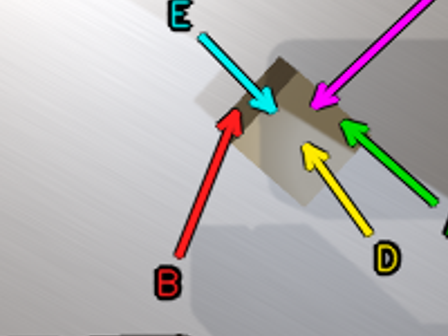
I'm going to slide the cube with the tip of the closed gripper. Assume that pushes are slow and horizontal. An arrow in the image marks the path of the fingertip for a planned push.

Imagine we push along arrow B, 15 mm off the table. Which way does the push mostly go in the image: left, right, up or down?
up

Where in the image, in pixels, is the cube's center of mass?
(291, 129)

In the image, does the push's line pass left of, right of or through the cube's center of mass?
Left of it

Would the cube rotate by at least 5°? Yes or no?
Yes
